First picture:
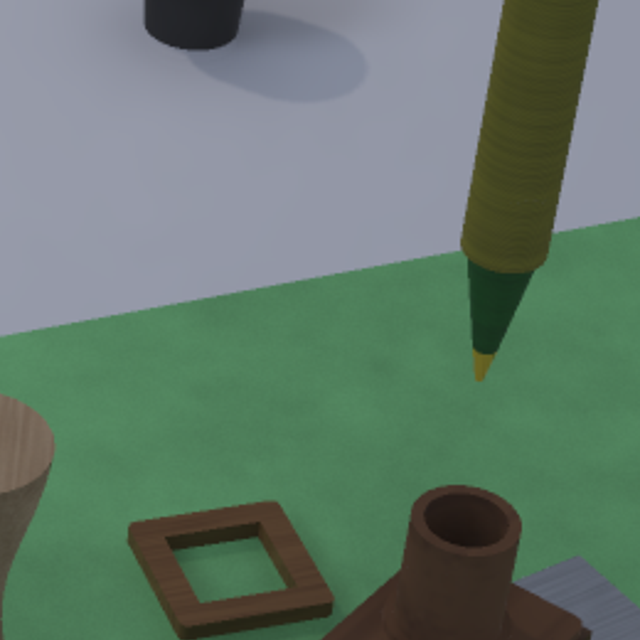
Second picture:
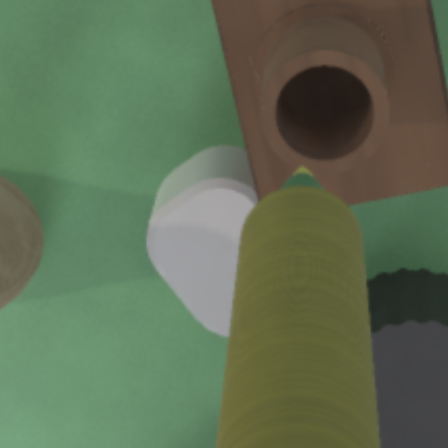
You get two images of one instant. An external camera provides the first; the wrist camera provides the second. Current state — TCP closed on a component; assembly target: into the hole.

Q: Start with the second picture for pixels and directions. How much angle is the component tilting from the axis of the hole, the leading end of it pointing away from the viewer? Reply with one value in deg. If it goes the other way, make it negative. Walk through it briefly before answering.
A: Leading end at (302, 171)
50 mm back along its center line: (300, 296)
If it were straight, that would be at (300, 296)
The difference has a component of 0.0 px away from the viewer
At about 7.35 px/mm, that's 0.0 / 7.35 = 0.0 mm
Its back end leans asin(0.0 / 50) = 0° that way
Answer: 0
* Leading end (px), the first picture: (479, 379)
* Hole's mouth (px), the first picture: (466, 520)
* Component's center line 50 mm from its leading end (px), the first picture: (519, 165)
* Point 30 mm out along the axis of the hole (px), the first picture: (489, 401)
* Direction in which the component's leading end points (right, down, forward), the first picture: [-0.07, 0.77, 0.63]
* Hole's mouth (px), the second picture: (324, 113)
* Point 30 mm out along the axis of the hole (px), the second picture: (326, 167)
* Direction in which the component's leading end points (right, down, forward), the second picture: [0.02, -0.34, 0.94]
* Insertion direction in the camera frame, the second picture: [0.02, -0.34, 0.94]
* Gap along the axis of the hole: 33.1 mm
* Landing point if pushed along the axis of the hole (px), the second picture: (303, 111)
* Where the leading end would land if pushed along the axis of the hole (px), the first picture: (454, 510)

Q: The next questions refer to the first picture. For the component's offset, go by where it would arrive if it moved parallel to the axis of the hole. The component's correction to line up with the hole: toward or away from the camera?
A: Toward

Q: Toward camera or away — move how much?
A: 2.5 mm toward the camera.
